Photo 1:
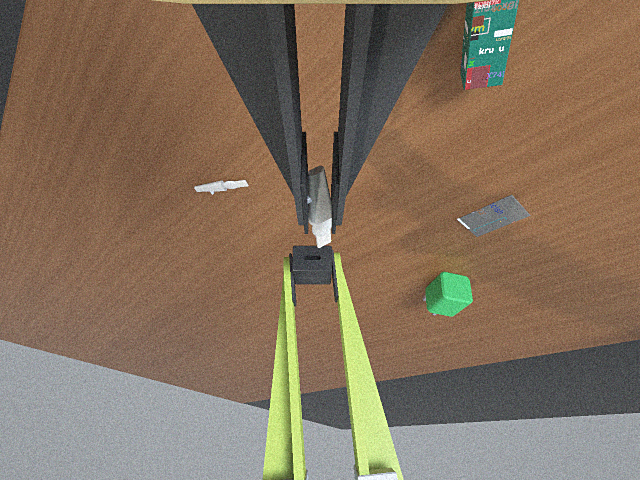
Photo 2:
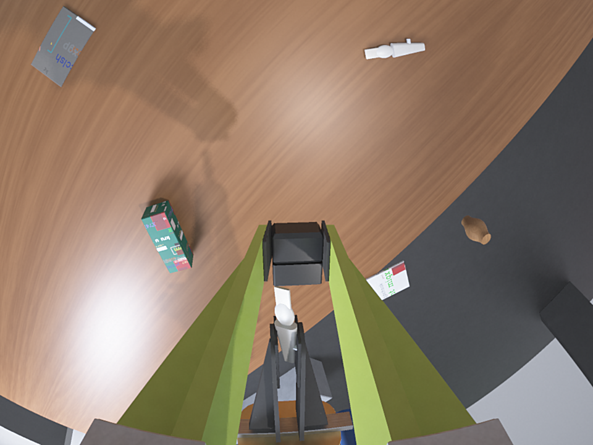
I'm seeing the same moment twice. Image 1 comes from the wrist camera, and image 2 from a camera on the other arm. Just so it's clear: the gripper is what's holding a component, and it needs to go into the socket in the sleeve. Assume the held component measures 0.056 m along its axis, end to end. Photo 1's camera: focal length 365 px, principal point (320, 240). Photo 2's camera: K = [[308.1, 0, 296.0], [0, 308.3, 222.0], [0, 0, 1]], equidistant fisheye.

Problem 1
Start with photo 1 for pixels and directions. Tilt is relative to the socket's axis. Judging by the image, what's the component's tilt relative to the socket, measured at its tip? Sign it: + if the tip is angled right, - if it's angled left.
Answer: 3.7°
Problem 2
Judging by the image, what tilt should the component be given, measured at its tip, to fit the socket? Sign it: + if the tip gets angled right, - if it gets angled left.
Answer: -3.7°
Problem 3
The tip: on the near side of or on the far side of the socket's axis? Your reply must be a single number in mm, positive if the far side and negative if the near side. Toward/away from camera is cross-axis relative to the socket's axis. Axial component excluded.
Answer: 4
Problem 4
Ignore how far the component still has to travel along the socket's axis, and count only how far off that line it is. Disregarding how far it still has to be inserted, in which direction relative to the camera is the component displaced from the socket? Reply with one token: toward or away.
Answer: away
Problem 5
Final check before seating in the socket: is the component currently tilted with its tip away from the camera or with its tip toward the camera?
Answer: It is tilted with its tip 4.9° toward the camera.
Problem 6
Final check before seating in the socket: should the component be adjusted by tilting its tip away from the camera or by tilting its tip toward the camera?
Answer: It should be adjusted by tilting its tip 4.9° away from the camera.
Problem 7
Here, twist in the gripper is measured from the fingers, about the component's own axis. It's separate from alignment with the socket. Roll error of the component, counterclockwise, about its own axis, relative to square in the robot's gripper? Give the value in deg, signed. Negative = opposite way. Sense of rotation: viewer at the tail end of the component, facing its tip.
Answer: 28.9
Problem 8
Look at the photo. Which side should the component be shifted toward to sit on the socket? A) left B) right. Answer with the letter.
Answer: A
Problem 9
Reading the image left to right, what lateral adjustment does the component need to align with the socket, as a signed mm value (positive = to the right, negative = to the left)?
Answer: -6 mm
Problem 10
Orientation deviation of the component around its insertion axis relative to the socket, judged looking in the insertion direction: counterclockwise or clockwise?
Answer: counterclockwise
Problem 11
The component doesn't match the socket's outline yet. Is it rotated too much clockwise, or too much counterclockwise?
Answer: It's rotated too much counterclockwise.
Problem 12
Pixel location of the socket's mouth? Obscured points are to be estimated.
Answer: (312, 257)
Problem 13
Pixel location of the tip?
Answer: (324, 244)
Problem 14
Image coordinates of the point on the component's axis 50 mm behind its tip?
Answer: (317, 180)
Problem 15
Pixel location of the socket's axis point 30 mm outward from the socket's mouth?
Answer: (310, 231)
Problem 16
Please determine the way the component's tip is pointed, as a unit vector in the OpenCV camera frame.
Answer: [0.06, 0.51, 0.86]
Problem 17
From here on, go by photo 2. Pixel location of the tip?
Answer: (281, 288)
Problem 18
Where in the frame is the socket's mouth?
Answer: (296, 277)
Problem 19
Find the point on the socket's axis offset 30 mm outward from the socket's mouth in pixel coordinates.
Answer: (295, 327)
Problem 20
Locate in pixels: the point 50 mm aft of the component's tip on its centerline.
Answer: (288, 354)
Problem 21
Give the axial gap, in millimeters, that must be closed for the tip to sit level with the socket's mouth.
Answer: 8 mm
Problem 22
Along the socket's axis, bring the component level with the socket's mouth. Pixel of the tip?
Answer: (281, 272)
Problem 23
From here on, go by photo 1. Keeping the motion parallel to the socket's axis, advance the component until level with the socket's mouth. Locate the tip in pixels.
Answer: (324, 250)
